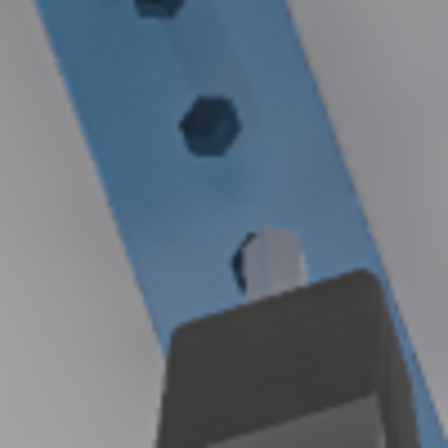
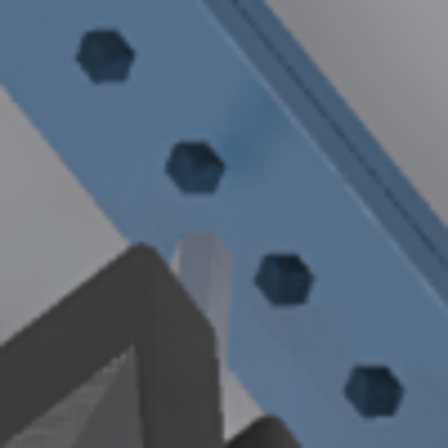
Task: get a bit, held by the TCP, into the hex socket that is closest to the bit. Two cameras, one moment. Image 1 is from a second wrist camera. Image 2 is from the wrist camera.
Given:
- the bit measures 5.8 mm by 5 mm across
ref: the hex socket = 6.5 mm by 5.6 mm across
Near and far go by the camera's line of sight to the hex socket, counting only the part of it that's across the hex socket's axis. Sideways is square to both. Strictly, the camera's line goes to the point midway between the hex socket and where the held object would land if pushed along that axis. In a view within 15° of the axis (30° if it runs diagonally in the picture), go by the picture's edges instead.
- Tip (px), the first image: x=273, y=253
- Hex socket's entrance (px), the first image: x=261, y=263
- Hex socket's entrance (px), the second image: x=194, y=168
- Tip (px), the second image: x=201, y=257
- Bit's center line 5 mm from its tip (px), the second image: x=198, y=282
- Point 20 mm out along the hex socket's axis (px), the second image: x=147, y=292
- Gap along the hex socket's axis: 8.4 mm
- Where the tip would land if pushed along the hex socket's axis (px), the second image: x=218, y=207
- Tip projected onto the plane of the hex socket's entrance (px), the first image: x=251, y=216

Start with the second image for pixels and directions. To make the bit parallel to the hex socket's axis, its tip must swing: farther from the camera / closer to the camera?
Closer

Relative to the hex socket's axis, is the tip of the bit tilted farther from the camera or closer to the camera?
Farther

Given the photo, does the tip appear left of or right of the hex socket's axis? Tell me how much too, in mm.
Right, 3.5 mm

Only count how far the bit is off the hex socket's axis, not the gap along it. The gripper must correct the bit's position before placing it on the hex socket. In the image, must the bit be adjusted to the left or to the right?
To the left

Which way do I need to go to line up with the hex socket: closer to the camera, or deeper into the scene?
Closer to the camera.
